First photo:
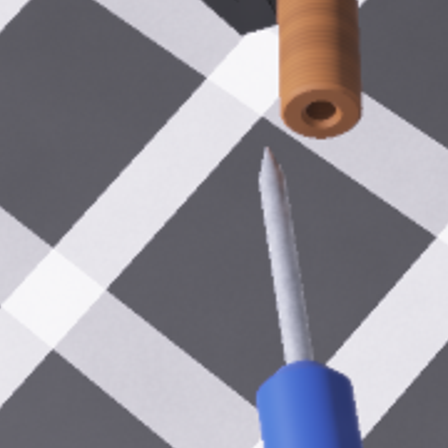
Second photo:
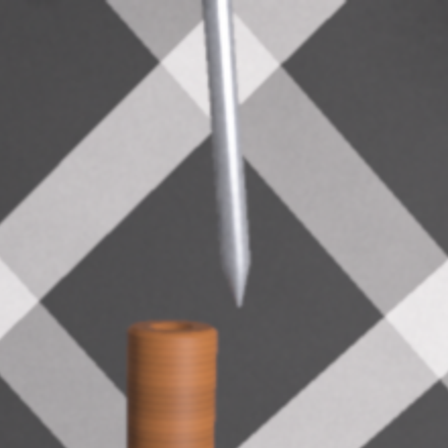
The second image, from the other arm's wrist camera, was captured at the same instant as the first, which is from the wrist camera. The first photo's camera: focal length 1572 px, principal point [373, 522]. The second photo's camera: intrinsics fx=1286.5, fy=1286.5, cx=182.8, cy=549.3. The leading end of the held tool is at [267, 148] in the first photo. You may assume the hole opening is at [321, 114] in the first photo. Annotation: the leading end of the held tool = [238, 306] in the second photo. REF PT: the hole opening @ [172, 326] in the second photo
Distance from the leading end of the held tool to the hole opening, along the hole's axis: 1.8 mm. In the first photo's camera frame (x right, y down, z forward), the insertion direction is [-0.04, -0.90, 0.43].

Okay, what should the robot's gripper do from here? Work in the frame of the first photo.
Tilt the held tool's tail end 6° left, pivoting on its tip. Shift the held tool 5 mm right and 2 mm to the near side. Then push it straight in.
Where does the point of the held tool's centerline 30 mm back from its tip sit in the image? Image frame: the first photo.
[309, 425]
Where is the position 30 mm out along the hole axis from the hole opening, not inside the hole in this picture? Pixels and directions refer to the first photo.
[330, 394]
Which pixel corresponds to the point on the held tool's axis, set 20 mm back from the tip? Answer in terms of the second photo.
[220, 57]
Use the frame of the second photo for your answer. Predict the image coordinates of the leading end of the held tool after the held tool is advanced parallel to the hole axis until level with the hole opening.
[237, 327]
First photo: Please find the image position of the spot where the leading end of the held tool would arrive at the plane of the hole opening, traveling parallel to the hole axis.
[267, 132]
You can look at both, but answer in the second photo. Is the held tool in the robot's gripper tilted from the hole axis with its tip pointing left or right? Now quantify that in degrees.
right, 6°
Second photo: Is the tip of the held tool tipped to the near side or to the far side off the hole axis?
near side
